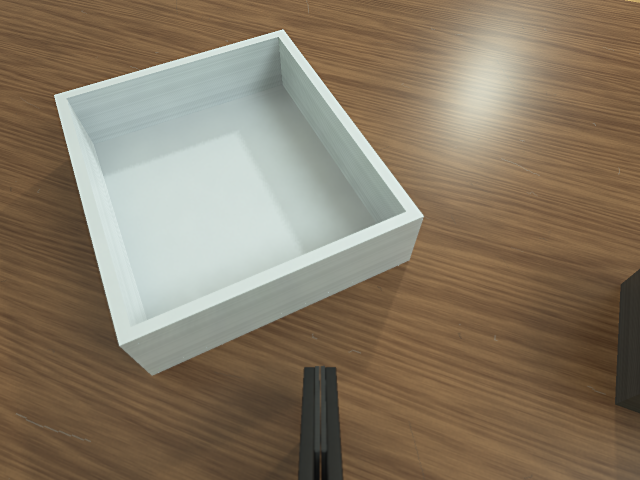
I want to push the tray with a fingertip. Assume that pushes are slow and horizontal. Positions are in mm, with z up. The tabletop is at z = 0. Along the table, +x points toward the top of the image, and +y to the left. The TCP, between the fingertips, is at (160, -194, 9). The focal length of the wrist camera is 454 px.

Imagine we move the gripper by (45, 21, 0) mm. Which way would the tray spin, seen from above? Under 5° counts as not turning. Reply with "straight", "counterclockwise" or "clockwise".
straight

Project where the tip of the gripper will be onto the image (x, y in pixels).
(259, 266)

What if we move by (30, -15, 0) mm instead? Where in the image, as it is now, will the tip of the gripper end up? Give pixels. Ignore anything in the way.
(365, 305)
